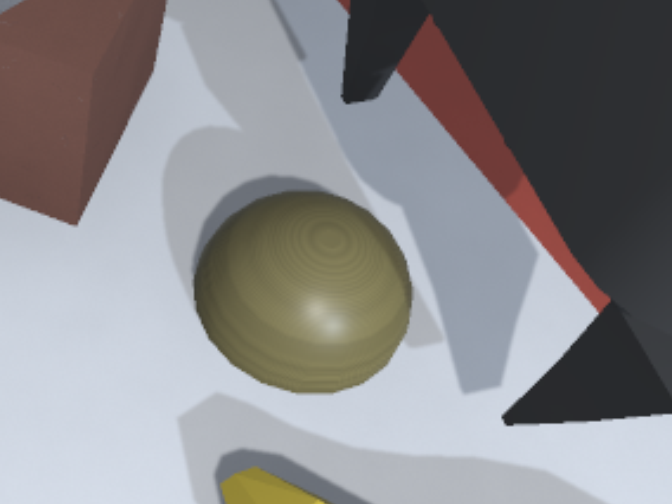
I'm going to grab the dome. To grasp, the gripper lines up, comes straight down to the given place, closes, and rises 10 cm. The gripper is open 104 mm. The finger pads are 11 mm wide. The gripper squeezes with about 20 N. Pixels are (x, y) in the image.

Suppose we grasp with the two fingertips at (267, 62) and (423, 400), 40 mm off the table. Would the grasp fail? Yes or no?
Yes
